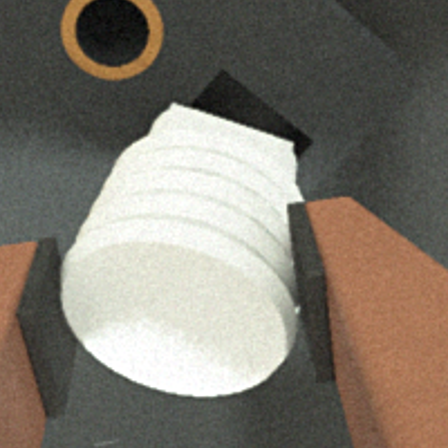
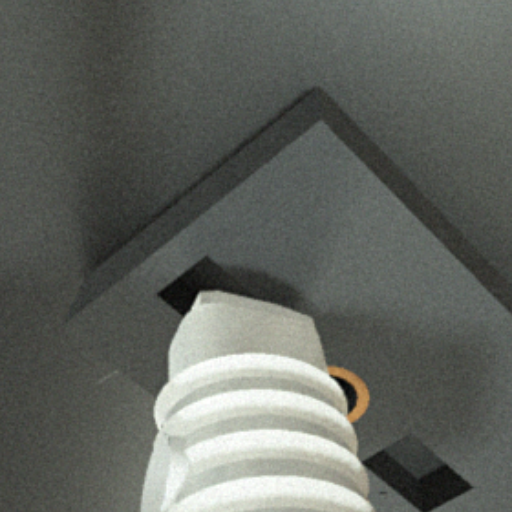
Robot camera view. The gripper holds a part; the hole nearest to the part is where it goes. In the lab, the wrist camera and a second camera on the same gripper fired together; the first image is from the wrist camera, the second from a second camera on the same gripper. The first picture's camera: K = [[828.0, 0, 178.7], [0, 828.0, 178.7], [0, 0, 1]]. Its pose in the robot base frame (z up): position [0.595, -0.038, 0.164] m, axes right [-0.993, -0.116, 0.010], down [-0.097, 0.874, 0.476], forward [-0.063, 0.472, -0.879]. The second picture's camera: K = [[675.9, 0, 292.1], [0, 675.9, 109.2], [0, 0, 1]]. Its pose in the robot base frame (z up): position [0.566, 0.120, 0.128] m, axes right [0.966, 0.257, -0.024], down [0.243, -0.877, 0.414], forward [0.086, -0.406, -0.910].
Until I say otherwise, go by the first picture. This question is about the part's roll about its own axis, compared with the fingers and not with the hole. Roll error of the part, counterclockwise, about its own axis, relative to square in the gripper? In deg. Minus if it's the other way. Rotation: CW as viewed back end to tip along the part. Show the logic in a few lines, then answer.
Across its tip, its midline runs from [193, 132] to [256, 153]
Square in the fingers, that would run from [192, 145] to [257, 140]
So it's rolled about 25° clockwise
=> -25

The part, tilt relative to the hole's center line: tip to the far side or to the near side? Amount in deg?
Far side, 2°

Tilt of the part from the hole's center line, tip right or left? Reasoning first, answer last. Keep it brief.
Tip at [225, 143]
50 mm back along its center line: [178, 299]
If it were straight, that would be at [246, 304]
The difference has a component of 66.0 px left
At about 7.36 px/mm, that's 66.0 / 7.36 = 9.0 mm
Its back end leans asin(9.0 / 50) = 10° that way, so its tip points right
=> Right

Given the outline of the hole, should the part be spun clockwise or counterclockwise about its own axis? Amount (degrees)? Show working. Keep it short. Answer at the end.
Across its tip, its midline runs from [193, 132] to [256, 153]
Matched to the hole, that would run from [200, 121] to [249, 163]
So it's rolled about 24° counterclockwise
=> Clockwise, 24°
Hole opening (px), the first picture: [243, 132]
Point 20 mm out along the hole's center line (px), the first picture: [253, 183]
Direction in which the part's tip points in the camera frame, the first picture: [0.17, -0.46, 0.87]
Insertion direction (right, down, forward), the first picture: [-0.01, -0.48, 0.88]
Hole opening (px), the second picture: [222, 310]
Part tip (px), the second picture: [241, 312]
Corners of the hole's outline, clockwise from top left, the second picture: [155, 294], [206, 254], [288, 326], [237, 361]
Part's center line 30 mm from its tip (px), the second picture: [258, 447]
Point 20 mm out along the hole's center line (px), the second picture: [209, 390]
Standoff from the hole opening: 1.5 mm
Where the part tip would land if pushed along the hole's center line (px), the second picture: [241, 307]
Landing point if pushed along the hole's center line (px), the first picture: [224, 139]
